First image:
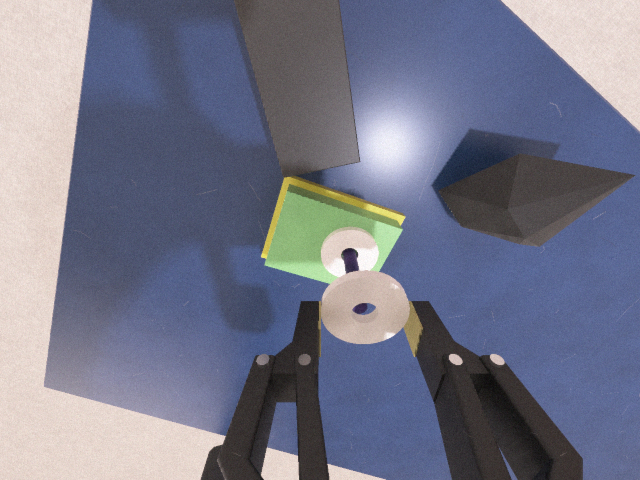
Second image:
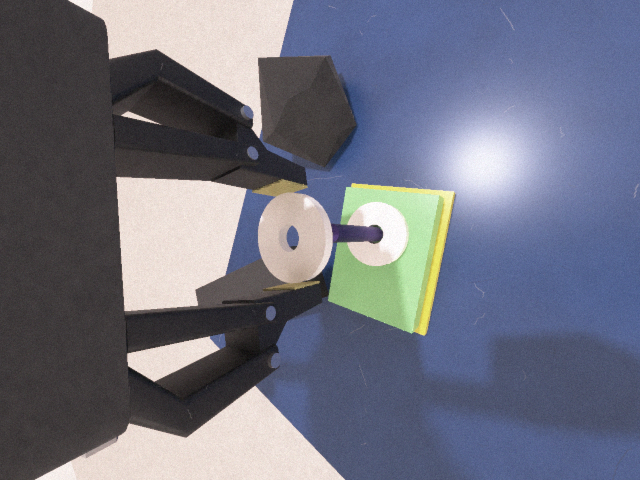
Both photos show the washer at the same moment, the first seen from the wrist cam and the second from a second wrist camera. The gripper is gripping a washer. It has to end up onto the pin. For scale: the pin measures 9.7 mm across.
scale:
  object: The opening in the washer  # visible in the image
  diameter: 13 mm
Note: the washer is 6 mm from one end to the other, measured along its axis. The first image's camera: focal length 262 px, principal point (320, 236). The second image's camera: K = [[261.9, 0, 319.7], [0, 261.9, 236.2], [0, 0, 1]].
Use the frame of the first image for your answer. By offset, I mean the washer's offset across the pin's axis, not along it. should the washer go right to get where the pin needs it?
no
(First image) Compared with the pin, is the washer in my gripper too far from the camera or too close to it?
It's too close to the camera.
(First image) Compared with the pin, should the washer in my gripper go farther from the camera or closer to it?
It should go farther from the camera.
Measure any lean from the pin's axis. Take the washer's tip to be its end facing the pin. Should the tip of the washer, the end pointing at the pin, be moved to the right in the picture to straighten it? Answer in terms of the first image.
No
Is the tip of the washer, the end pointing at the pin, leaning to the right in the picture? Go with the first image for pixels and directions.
Yes
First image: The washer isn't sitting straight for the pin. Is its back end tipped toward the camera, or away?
Toward
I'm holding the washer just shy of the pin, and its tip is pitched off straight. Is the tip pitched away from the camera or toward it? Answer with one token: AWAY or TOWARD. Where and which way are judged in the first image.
AWAY
